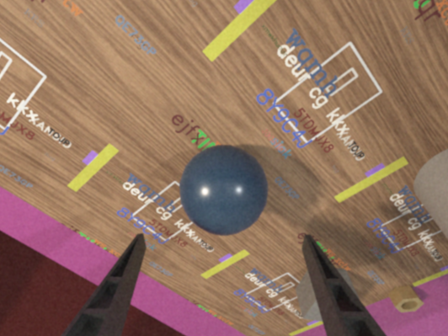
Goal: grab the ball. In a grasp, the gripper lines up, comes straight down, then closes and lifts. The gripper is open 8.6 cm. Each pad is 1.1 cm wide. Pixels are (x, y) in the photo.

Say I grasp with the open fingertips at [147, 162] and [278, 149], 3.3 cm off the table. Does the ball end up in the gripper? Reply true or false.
false
